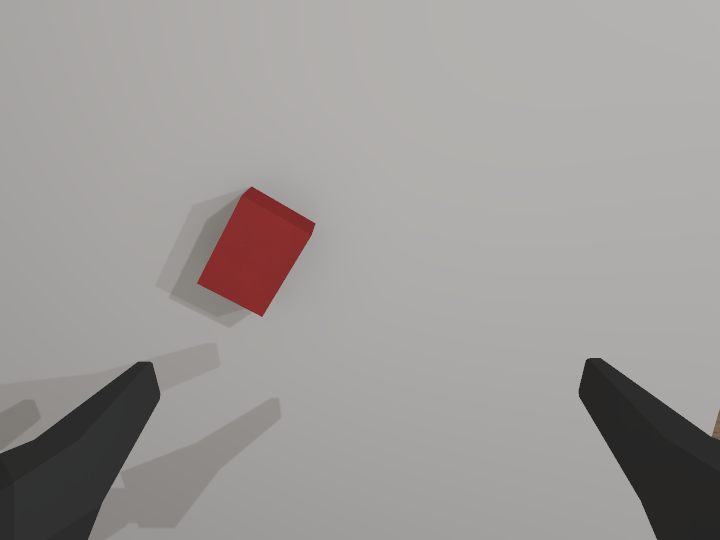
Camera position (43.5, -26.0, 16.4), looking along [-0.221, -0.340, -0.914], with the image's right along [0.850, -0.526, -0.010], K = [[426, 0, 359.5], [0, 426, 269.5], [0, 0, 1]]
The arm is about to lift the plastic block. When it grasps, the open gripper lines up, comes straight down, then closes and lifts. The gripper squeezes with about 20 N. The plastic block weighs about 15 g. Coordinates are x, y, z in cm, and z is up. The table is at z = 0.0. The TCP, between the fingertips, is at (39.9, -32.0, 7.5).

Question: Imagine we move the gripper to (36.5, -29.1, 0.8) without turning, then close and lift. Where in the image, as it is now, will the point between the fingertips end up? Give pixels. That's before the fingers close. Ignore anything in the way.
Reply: (256, 254)

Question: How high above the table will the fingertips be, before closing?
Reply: 0.8 cm

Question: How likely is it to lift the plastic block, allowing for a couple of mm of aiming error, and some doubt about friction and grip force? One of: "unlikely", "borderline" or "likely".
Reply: likely

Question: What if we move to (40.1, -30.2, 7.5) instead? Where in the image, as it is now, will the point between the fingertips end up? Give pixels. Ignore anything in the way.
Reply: (336, 320)

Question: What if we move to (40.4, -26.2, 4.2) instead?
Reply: (274, 152)

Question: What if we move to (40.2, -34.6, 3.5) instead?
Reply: (410, 353)

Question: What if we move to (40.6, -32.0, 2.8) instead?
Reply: (382, 284)

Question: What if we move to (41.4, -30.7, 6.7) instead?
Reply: (391, 297)

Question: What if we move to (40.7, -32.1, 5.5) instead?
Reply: (391, 326)

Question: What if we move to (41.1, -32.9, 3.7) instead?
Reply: (410, 309)

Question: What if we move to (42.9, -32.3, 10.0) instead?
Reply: (506, 403)
